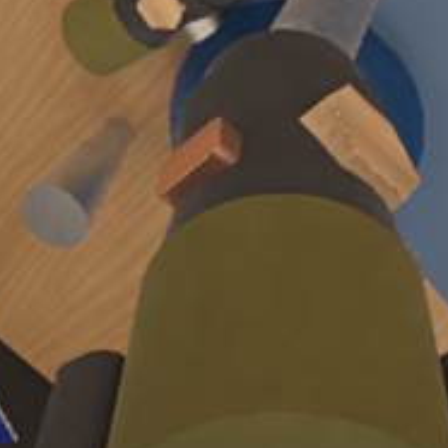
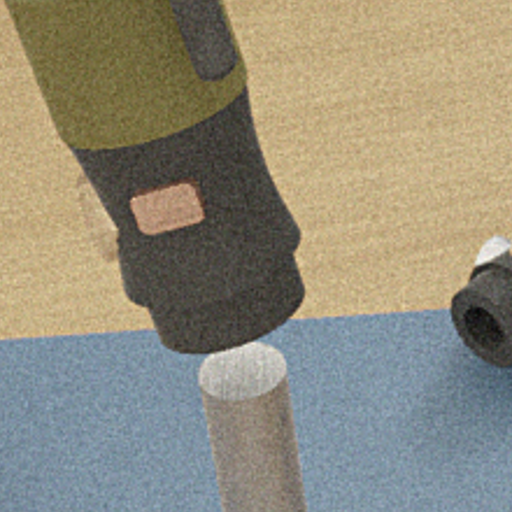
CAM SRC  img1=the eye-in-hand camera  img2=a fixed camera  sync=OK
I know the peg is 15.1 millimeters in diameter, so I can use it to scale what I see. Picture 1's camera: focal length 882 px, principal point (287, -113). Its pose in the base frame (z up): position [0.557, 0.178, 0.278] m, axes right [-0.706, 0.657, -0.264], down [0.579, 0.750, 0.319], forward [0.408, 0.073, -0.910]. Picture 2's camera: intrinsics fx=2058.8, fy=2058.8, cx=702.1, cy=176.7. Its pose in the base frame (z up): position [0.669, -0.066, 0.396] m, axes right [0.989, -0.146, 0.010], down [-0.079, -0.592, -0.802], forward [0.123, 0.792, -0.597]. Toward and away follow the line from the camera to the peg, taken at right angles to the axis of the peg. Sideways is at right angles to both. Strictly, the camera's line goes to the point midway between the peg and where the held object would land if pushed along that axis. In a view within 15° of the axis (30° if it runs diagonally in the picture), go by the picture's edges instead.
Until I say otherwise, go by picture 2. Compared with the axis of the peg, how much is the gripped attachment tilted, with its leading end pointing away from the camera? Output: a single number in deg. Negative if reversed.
-12
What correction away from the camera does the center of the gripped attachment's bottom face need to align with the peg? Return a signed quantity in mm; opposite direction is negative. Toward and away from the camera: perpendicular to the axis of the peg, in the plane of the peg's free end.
0
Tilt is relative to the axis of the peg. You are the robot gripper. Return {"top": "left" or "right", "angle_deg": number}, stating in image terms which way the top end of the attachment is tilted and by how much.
{"top": "left", "angle_deg": 10}
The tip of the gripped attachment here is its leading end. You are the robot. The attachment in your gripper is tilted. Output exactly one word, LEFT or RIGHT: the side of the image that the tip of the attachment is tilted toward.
RIGHT
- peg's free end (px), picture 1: (304, 59)
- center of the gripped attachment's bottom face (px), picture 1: (283, 102)
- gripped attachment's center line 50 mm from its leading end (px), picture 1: (282, 383)
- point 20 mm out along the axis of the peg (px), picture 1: (271, 127)
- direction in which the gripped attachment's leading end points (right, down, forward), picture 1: [0.00, -0.33, 0.94]
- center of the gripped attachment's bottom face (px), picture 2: (232, 312)
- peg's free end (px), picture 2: (242, 370)
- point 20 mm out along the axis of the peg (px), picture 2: (227, 282)
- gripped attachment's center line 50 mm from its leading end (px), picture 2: (135, 52)
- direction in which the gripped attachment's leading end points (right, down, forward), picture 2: [0.21, 0.86, 0.46]
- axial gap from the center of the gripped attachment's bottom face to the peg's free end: 13 mm
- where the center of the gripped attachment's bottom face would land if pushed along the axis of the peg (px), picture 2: (242, 370)
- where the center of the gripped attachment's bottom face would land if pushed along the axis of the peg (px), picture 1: (304, 59)
